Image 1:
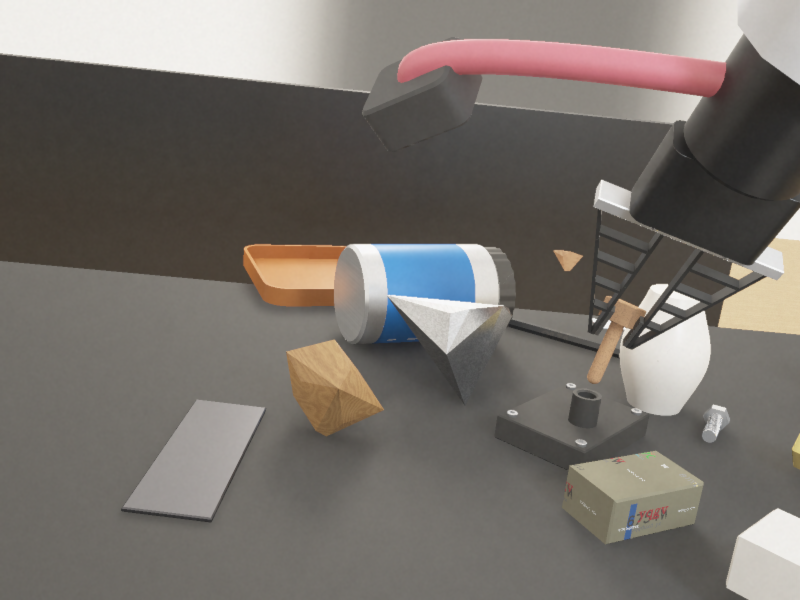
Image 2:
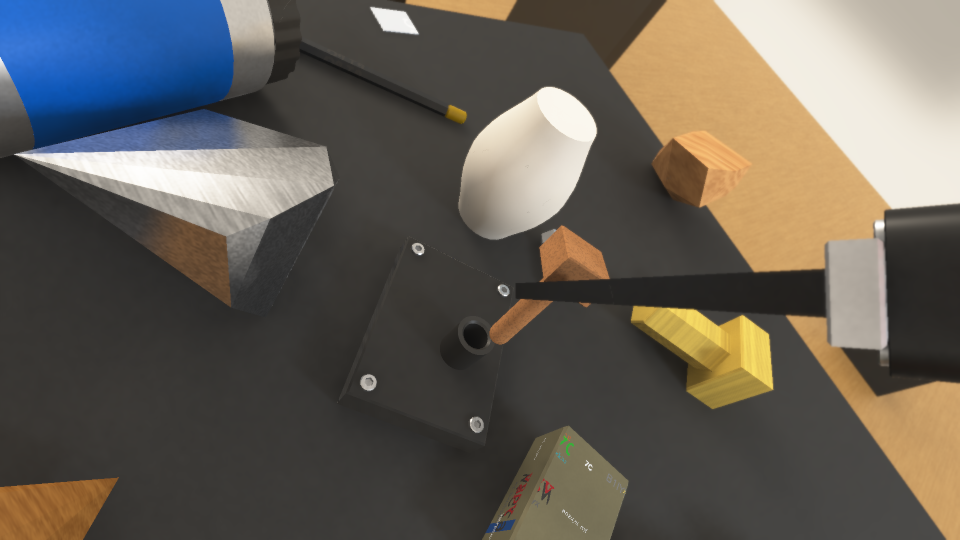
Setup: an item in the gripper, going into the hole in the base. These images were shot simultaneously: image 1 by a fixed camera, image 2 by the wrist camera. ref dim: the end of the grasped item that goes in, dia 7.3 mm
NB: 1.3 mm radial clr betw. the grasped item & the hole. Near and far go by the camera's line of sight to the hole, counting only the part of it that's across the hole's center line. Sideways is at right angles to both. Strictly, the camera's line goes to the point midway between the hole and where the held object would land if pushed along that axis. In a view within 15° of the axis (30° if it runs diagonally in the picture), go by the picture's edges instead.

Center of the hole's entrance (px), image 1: (587, 394)
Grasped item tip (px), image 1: (591, 383)
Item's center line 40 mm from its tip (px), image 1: (623, 312)
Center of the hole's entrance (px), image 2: (476, 335)
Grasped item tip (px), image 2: (493, 339)
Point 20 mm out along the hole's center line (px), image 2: (504, 311)
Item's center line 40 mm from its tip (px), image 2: (575, 264)
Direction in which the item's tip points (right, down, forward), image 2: [-0.59, 0.63, 0.50]
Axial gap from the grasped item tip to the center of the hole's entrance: 8 mm
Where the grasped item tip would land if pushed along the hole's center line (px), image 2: (482, 348)
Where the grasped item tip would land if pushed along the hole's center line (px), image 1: (588, 398)
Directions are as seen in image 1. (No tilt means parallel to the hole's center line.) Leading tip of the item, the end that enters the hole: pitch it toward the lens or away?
Away
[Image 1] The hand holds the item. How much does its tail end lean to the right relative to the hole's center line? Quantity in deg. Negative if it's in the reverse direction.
+13
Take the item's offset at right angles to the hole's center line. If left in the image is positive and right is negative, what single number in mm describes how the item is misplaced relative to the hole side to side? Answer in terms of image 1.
-1 mm
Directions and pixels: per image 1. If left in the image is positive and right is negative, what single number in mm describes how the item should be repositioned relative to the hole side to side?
+1 mm
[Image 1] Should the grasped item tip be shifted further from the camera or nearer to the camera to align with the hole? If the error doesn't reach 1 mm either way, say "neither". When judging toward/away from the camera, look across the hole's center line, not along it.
Further
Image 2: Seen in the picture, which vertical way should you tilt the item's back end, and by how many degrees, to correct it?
Down, 3°
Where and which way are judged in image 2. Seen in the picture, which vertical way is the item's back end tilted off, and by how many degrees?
Up, 3°
